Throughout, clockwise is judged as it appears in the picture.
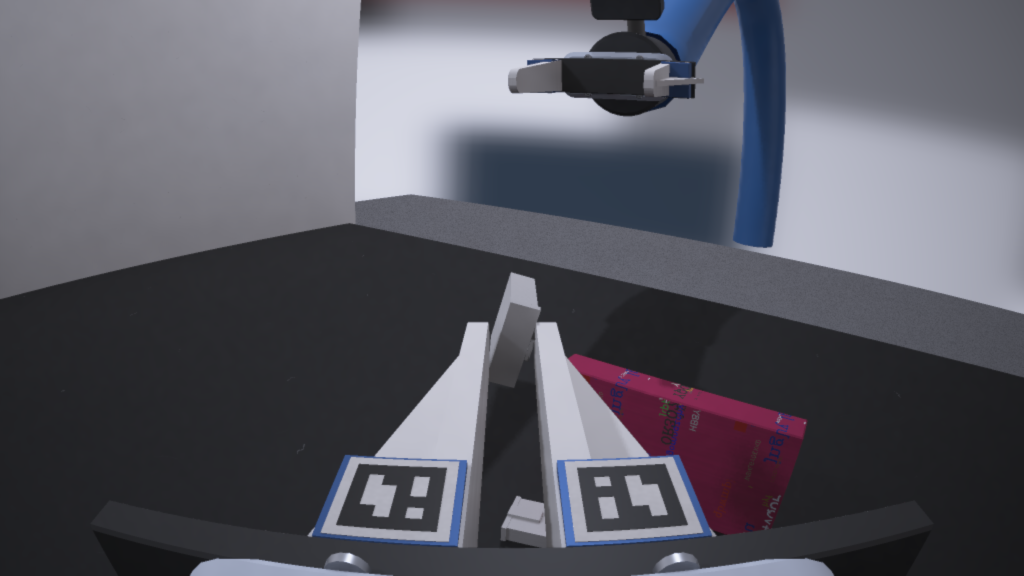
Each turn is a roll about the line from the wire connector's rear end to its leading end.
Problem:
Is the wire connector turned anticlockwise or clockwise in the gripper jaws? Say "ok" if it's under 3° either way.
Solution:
Clockwise

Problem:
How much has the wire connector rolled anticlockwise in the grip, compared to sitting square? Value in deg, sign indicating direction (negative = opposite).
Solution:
-17
